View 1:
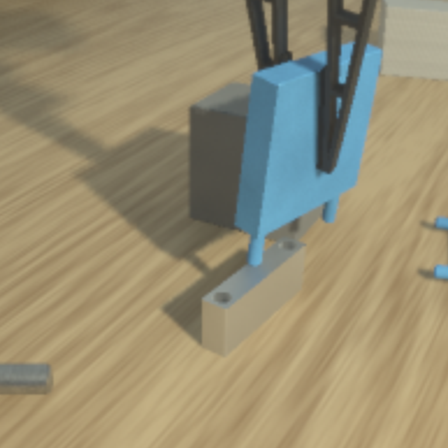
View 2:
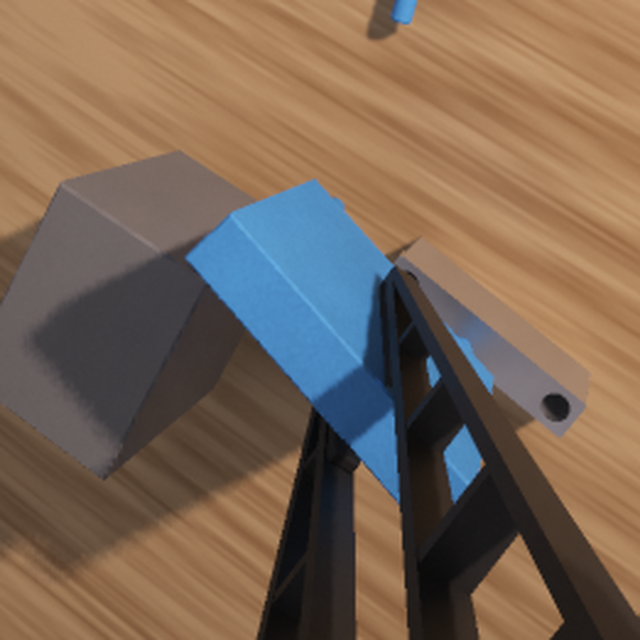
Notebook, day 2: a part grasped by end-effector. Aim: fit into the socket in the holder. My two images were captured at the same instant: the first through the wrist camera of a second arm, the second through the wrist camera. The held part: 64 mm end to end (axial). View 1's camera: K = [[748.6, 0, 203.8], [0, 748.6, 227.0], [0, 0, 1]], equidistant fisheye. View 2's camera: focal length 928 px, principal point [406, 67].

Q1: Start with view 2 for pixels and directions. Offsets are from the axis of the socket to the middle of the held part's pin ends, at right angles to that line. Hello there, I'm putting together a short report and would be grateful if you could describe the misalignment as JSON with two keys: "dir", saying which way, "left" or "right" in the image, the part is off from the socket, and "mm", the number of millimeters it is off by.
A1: {"dir": "left", "mm": 16.9}
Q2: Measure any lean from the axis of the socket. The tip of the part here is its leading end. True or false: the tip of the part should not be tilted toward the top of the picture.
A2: False
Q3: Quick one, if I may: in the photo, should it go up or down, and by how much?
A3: Down, 12.8 mm
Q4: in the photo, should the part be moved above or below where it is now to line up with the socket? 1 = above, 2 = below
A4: 2
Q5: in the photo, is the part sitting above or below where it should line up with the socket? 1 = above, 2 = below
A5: 1
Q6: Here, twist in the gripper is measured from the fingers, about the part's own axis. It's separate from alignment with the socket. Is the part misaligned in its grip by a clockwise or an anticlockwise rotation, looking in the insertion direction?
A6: Clockwise
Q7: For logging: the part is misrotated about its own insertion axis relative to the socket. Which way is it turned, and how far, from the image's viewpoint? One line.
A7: clockwise 10 degrees
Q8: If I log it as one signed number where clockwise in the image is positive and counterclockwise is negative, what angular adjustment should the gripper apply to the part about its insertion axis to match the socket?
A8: -10°
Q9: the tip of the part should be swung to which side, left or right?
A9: right
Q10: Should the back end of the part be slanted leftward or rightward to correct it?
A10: It should be slanted leftward.
